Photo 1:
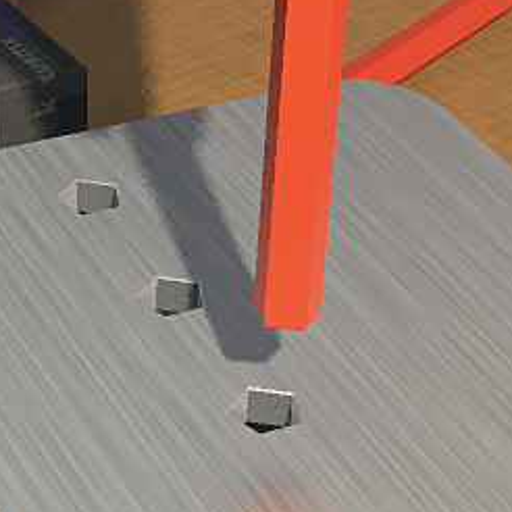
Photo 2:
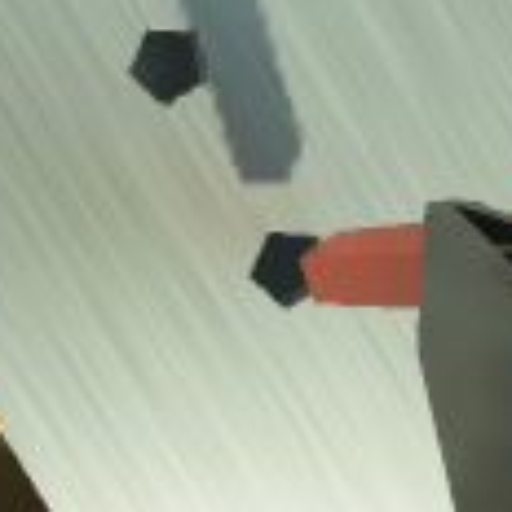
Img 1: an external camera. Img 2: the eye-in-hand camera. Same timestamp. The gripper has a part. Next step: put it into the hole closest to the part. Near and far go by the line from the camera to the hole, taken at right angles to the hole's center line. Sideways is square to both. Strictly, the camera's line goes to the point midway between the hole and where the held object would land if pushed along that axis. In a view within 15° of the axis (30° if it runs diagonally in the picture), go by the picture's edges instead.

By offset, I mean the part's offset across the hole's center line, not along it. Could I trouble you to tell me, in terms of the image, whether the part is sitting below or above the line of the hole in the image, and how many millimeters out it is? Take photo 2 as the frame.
Above, 2 mm
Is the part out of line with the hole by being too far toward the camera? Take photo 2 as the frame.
No
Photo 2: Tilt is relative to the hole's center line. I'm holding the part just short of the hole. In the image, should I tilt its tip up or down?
Up
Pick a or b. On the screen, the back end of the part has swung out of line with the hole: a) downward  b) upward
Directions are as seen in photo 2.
b
